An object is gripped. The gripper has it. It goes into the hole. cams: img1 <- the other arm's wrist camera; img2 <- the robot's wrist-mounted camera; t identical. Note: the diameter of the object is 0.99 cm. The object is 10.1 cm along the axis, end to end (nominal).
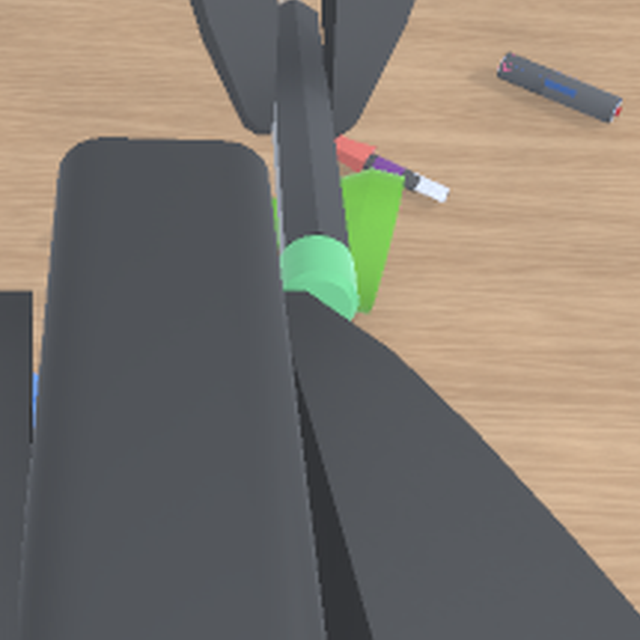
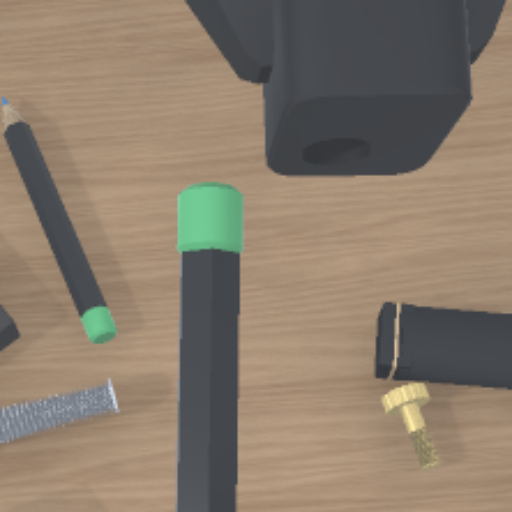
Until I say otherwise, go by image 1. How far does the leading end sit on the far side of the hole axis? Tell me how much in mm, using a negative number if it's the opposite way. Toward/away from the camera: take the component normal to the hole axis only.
9
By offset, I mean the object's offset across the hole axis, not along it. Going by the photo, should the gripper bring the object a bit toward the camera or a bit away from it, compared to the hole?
A bit toward the camera, 9 mm.
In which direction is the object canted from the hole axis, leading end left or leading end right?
left
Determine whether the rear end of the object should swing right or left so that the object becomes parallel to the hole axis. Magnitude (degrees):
left, 2 degrees
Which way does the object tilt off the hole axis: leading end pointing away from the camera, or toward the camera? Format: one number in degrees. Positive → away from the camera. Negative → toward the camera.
-3
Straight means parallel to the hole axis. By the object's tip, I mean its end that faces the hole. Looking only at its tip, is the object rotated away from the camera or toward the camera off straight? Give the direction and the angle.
Toward the camera, 3°
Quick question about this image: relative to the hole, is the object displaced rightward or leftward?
It's displaced rightward.
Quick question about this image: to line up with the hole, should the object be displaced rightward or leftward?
It should be displaced leftward.
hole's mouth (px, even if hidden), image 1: (180, 276)
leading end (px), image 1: (319, 306)
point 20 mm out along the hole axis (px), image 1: (178, 186)
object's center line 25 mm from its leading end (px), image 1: (309, 204)
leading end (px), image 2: (210, 190)
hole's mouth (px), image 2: (336, 152)
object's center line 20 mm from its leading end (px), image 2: (208, 321)
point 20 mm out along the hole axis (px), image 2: (342, 286)
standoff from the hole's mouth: 3 mm
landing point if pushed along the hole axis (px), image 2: (210, 170)
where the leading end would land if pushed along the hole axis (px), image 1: (322, 322)
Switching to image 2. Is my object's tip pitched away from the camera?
No.
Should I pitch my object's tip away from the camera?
Yes.
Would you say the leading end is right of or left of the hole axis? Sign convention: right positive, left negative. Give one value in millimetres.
-19
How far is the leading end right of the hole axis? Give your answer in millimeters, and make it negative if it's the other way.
-19
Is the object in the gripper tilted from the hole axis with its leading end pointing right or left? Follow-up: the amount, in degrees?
right, 3 degrees
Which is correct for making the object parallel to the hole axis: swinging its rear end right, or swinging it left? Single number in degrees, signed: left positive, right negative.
-3
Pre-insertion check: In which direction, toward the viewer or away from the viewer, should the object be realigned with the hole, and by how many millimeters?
Toward the viewer, 4 mm
